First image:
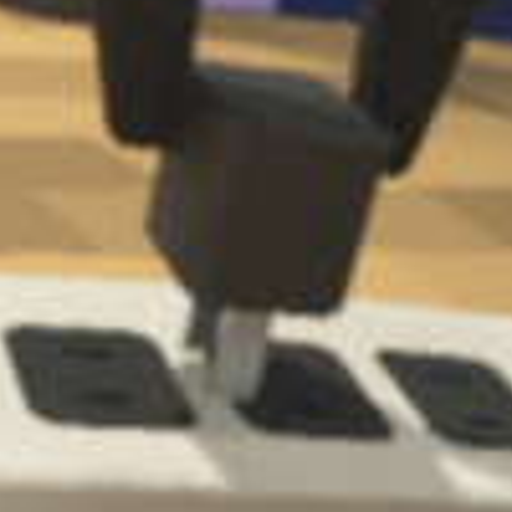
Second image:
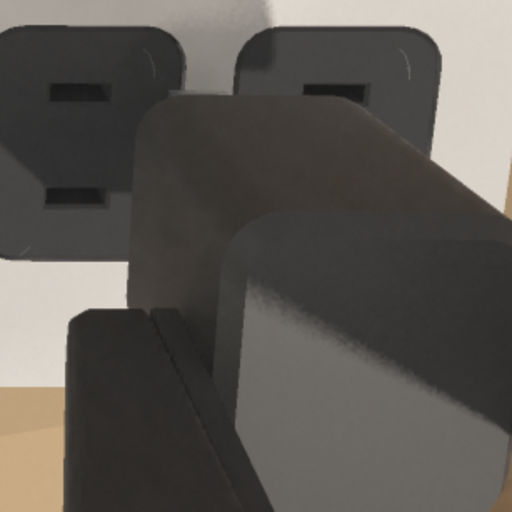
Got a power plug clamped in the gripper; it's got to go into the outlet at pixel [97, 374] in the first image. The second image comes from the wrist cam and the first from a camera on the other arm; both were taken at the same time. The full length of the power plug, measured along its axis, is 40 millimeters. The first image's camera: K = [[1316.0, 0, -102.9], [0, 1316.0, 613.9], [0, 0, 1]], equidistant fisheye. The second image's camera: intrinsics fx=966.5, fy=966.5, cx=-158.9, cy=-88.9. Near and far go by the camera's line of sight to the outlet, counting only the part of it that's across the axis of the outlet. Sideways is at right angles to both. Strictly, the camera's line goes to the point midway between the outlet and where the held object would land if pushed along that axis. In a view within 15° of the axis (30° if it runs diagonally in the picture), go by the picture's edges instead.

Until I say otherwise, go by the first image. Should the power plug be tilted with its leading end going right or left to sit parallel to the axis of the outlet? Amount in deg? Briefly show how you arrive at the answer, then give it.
Leading end at (214, 374)
30 mm back along its center line: (265, 169)
If it were straight, that would be at (259, 167)
The difference has a component of 5.2 px right
At about 7.94 px/mm, that's 5.2 / 7.94 = 0.7 mm
Its tail end leans asin(0.7 / 30) = 1° that way, so its leading end points left
Final answer: Right, 1°

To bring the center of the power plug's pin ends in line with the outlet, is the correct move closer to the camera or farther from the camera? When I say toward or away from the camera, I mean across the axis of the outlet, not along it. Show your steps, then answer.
The first image: leading end at (214, 374), outlet at (97, 374)
The second image: leading end at (191, 148), outlet at (329, 147)
Let g be the gap along the axis, d the offset away from the first image's camera, and s the offset to the right in the first image
s ≈ 15.3 mm
In the first image it looks 3.1 mm out along the axis: 0.89 g + 0.45 d - 0.02 s = 3.1
In the second image it looks 10.4 mm across the axis (down is positive): 0.94 d + 0.35 s = 10.4
Solving: g = 1.1 mm, d = 5.4 mm
Final answer: Closer

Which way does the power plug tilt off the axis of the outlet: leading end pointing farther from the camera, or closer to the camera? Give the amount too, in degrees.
0°
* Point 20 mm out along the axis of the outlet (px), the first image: (122, 236)
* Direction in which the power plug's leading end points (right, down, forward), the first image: [-0.10, 0.77, 0.63]
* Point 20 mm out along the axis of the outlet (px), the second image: (434, 238)
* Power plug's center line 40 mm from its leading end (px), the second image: (374, 381)
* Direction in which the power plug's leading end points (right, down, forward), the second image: [0.02, -0.18, 0.98]
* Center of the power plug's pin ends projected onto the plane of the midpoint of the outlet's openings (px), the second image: (188, 144)
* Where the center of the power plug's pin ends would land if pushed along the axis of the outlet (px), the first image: (212, 381)

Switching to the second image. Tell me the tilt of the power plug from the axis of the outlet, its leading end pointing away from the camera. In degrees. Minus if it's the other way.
1

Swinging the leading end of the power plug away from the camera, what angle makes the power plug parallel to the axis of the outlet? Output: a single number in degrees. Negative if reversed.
-1
